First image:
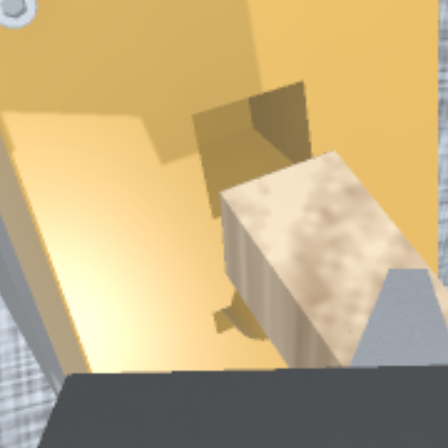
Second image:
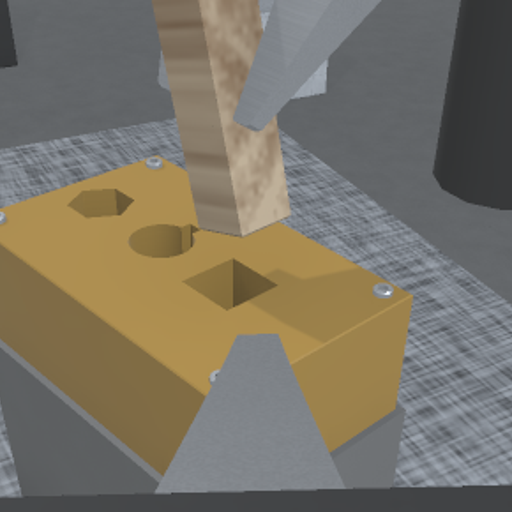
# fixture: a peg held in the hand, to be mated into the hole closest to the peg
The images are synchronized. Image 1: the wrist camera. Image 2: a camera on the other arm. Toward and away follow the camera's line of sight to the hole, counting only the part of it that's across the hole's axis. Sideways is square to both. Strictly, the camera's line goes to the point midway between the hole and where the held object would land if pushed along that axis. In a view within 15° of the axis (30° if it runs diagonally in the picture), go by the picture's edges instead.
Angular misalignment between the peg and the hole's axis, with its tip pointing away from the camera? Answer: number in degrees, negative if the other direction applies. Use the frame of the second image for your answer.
-12

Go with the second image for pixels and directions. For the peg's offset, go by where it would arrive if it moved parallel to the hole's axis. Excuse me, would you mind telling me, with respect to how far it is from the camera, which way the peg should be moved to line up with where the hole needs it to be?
Nearer the camera

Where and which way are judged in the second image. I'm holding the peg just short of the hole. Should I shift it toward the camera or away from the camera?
I should shift it toward the camera.

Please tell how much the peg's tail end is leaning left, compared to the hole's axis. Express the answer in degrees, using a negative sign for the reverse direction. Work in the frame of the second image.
10

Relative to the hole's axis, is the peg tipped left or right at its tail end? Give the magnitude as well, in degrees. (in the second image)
left, 10 degrees

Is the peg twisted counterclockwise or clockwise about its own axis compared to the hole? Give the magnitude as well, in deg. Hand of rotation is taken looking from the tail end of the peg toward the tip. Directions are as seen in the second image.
counterclockwise, 1 degree

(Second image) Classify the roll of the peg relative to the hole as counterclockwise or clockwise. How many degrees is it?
counterclockwise, 1 degree
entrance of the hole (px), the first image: (257, 151)
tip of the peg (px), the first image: (276, 209)
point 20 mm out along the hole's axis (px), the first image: (328, 215)
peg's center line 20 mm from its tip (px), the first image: (356, 318)
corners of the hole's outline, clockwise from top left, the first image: (191, 114), (303, 80), (314, 182), (213, 219)
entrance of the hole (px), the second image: (230, 283)
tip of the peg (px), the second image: (245, 224)
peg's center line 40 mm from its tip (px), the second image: (213, 48)
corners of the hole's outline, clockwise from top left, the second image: (181, 281), (233, 258), (278, 285), (226, 310)
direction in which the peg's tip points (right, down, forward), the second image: [0.14, 0.85, 0.50]
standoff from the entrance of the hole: 15 mm
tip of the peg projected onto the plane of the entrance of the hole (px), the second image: (244, 276)
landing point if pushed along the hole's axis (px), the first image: (226, 161)

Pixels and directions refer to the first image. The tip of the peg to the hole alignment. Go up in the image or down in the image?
up
